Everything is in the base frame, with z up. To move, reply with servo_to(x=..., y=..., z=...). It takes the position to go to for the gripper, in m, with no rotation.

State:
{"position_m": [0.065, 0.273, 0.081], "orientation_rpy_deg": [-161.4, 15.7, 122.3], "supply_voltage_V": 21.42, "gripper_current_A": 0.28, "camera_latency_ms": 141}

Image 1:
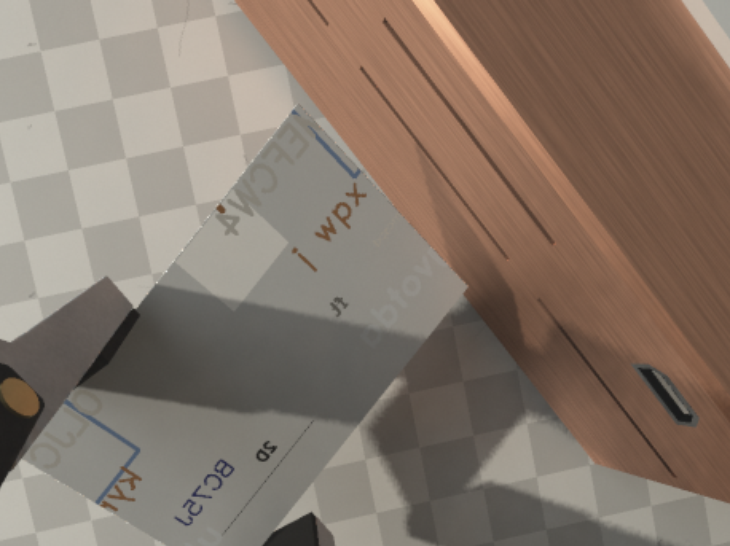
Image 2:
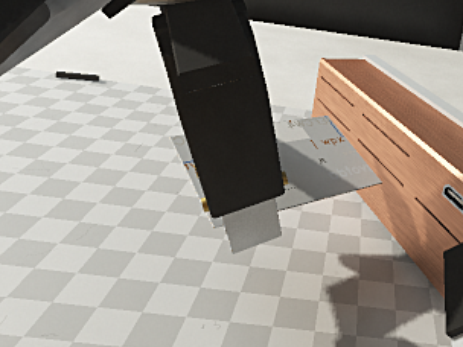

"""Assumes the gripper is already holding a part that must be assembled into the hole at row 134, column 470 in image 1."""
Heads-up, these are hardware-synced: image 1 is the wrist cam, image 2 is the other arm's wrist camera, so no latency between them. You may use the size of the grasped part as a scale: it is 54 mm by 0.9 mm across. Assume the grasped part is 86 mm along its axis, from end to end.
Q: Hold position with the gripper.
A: servo_to(x=0.065, y=0.273, z=0.081)
